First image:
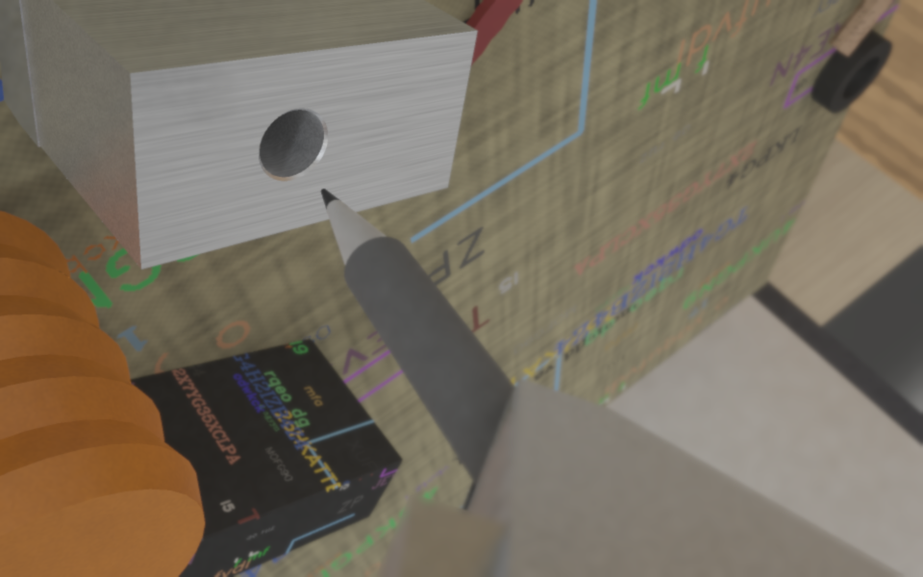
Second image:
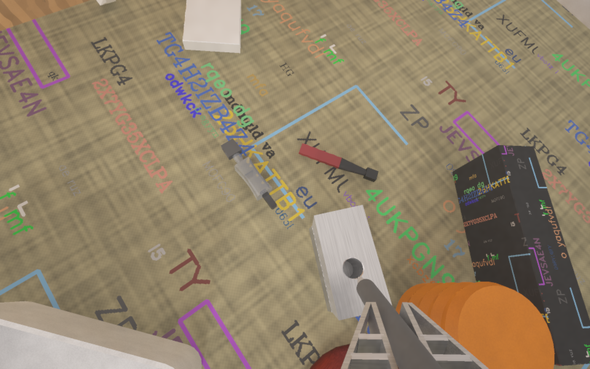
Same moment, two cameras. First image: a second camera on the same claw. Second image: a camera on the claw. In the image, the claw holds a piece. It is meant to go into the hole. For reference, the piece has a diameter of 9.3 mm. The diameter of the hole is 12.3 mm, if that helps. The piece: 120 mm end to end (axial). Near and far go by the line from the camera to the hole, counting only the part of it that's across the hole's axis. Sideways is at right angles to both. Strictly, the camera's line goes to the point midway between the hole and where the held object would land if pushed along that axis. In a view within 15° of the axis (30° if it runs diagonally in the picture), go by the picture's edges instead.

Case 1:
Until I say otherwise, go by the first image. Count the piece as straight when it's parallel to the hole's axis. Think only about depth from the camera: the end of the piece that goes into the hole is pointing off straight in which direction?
Away from the camera
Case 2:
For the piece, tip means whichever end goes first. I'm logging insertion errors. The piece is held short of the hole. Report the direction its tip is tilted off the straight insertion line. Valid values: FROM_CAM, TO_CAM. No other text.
FROM_CAM
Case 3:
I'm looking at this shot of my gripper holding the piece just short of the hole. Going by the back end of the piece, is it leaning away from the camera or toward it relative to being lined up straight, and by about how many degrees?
Toward the camera, 13°
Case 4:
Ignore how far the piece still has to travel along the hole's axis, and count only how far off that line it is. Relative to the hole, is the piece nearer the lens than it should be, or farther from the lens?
Nearer
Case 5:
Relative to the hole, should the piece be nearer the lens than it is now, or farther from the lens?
Farther
